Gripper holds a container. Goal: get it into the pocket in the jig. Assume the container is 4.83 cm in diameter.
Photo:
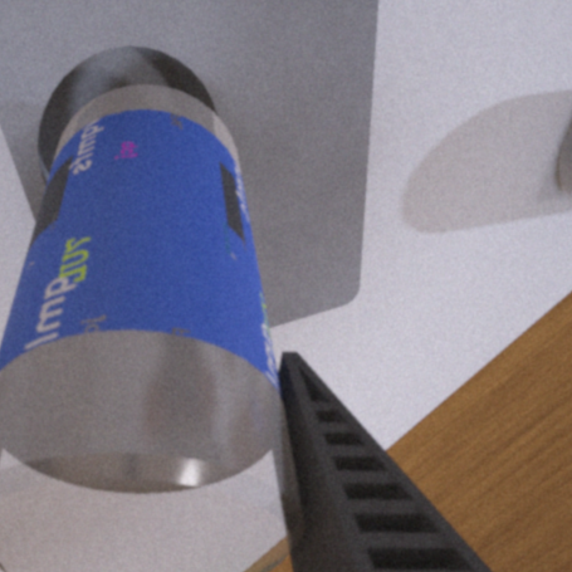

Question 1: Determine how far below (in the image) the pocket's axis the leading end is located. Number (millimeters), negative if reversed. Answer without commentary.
3.8
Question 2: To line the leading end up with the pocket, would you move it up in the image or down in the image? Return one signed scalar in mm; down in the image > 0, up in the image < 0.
-3.8
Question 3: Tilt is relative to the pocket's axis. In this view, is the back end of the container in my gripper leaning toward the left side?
Yes
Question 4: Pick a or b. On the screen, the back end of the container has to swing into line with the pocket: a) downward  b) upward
b
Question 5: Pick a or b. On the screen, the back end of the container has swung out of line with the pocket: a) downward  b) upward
a
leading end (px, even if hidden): [147, 176]
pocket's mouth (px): [132, 153]
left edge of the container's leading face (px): [64, 171]
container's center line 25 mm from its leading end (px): [144, 233]
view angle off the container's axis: 30 degrees
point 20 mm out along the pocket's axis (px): [148, 175]
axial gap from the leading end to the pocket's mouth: 8.6 mm
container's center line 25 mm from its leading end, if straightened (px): [171, 208]
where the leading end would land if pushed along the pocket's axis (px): [140, 167]
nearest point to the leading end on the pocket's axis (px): [139, 162]
